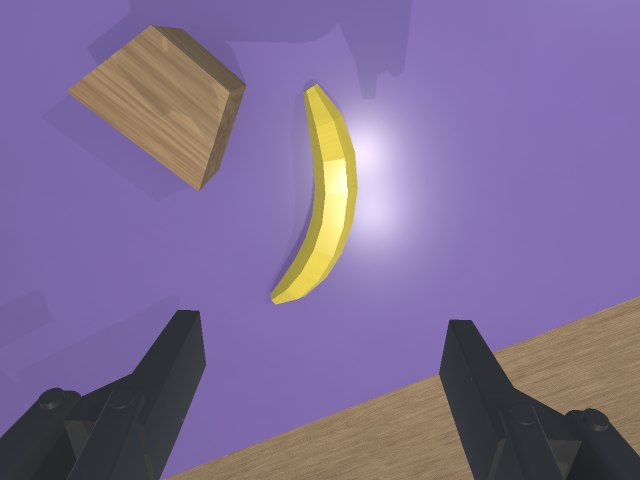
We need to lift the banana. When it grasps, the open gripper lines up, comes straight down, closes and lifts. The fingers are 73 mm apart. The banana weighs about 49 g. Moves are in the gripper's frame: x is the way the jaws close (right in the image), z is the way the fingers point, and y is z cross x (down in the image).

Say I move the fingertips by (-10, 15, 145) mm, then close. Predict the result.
It's held firmly, and lifts cleanly.

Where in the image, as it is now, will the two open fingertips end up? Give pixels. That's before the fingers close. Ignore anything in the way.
(254, 210) and (368, 214)

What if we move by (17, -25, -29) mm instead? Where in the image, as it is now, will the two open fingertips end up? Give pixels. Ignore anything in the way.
(233, 337) and (576, 349)

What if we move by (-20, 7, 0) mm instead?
(142, 355) and (376, 364)
